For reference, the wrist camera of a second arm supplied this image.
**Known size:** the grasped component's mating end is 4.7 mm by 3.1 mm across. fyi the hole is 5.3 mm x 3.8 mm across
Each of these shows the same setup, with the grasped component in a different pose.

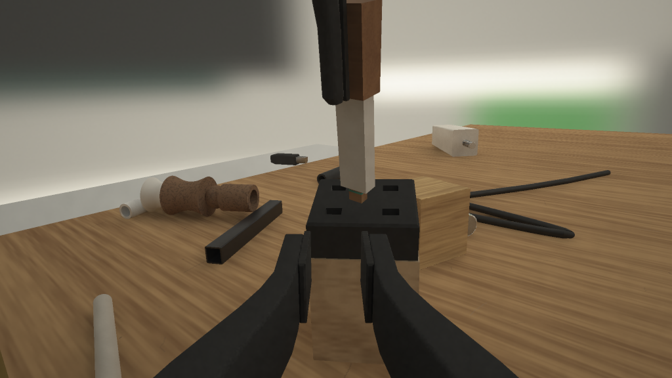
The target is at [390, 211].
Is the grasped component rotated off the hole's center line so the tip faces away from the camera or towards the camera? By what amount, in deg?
Away, 1°
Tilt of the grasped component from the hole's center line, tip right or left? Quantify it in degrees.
0°
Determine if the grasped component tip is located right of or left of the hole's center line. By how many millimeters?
Left, 10.1 mm
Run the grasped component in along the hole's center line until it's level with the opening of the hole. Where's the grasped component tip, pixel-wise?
[358, 212]

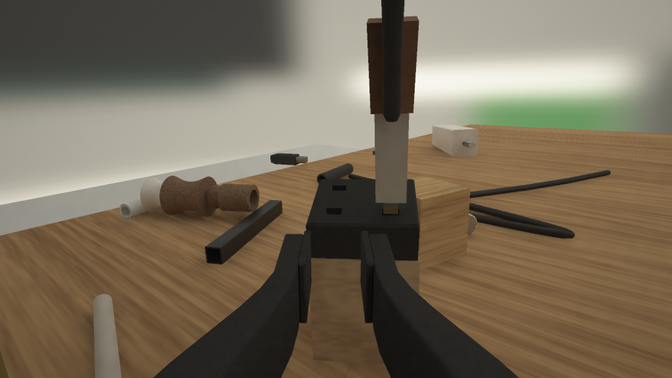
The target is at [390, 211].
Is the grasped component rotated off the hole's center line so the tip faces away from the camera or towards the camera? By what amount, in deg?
0°
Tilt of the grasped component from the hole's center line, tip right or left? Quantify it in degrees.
0°
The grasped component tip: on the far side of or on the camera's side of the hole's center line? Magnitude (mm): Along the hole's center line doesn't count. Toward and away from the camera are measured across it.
0.0 mm
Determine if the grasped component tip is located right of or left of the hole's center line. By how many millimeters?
0.0 mm
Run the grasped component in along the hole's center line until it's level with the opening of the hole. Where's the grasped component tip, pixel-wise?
[390, 211]

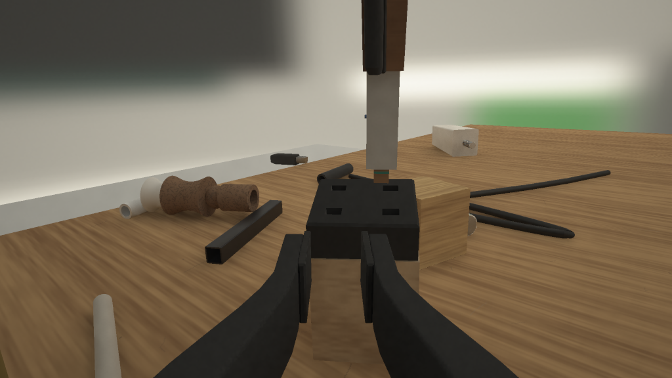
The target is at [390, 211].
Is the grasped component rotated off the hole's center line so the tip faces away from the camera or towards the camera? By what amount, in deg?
Towards, 10°
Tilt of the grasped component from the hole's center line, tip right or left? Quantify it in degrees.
Left, 1°
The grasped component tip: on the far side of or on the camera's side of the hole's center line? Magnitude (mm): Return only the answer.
Far side, 4.0 mm
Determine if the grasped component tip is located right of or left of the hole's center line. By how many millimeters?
Left, 3.0 mm
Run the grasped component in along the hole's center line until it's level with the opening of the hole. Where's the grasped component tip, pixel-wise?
[381, 205]

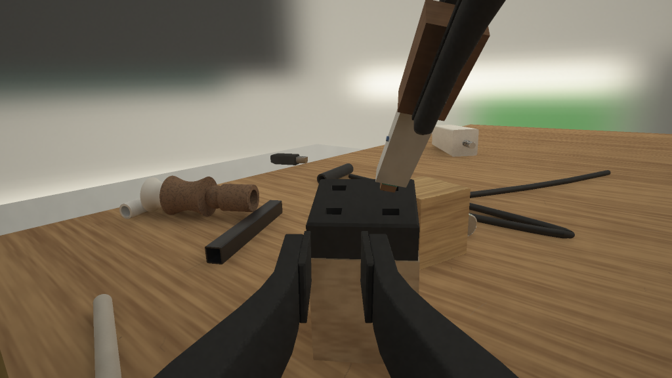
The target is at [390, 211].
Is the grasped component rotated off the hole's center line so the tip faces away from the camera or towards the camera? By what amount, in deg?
Away, 23°
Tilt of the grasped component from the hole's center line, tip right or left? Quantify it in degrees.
Left, 14°
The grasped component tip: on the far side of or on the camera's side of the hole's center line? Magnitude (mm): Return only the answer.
Far side, 0.9 mm
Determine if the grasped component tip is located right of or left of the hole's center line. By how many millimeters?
Left, 1.1 mm
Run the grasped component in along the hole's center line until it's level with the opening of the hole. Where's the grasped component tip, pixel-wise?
[387, 210]

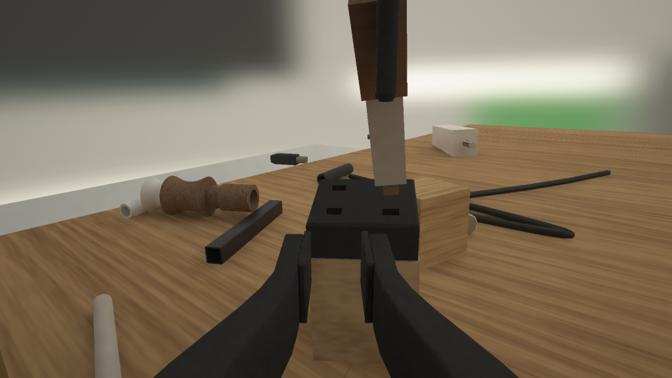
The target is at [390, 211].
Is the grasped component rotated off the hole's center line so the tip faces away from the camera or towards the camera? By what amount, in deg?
Away, 10°
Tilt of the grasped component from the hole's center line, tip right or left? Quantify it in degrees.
Right, 4°
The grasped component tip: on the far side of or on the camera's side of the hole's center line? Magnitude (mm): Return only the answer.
Far side, 0.1 mm
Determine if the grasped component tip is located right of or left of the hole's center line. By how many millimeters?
Right, 0.1 mm
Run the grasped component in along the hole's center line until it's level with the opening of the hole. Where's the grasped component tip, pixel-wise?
[390, 211]

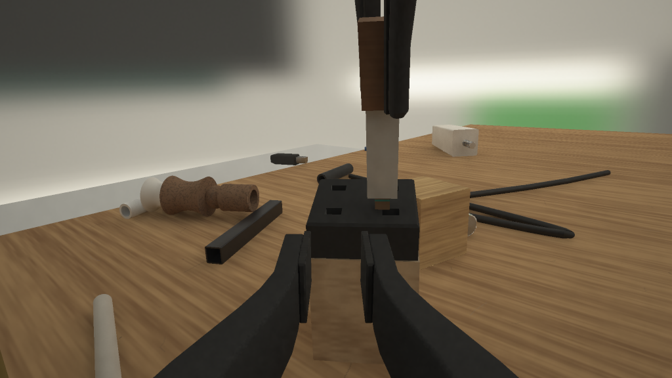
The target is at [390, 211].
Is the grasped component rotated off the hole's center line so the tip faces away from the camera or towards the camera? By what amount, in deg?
0°
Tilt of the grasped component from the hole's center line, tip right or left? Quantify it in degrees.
0°
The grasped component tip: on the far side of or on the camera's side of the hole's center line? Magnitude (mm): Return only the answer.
Far side, 2.5 mm
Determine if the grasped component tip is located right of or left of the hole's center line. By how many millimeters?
Left, 2.7 mm
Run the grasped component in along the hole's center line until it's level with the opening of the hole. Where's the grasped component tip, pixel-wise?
[382, 207]

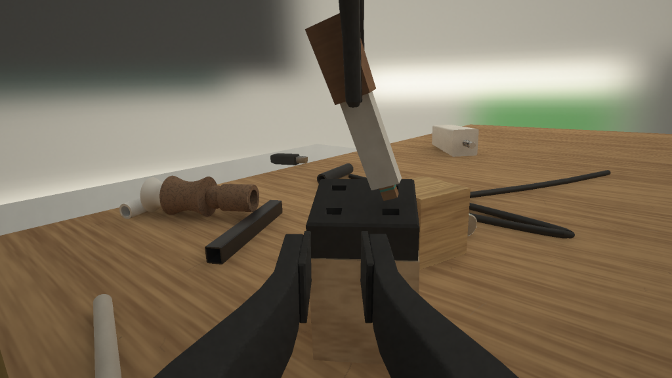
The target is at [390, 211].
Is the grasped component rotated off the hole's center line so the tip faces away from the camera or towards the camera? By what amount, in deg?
Towards, 11°
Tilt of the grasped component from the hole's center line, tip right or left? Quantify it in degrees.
Right, 19°
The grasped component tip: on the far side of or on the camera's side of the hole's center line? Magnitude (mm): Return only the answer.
Far side, 3.6 mm
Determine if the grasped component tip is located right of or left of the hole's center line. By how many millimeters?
Right, 0.1 mm
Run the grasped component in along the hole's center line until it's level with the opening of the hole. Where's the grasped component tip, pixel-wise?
[391, 205]

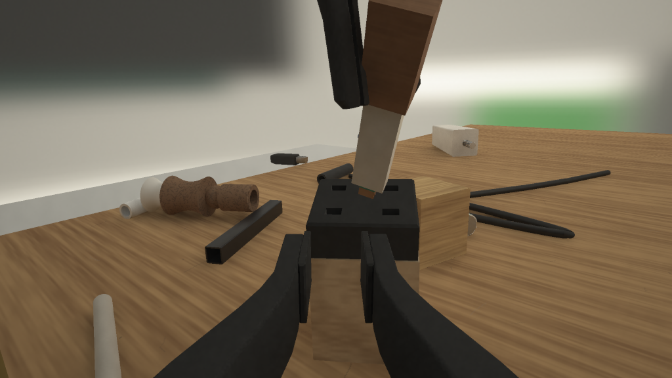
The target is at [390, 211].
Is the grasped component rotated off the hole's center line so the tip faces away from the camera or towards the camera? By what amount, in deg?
Away, 18°
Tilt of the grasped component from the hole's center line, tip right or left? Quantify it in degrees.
Left, 9°
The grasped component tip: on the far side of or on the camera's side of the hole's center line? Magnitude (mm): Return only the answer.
Camera's side, 4.6 mm
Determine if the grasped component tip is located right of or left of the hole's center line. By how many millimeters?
Left, 7.1 mm
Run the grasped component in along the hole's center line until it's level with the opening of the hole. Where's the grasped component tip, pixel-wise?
[367, 220]
